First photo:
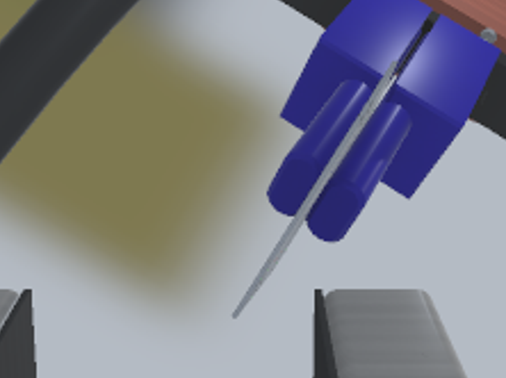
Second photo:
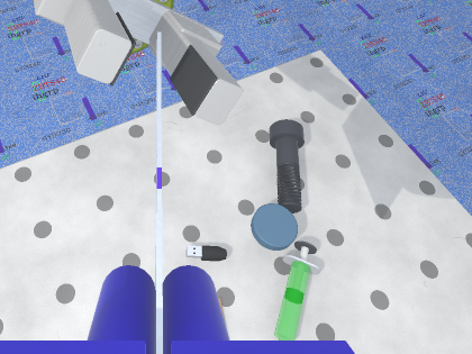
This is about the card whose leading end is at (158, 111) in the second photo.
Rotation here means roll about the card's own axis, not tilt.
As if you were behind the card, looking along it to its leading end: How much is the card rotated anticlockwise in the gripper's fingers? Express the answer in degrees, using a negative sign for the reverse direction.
0
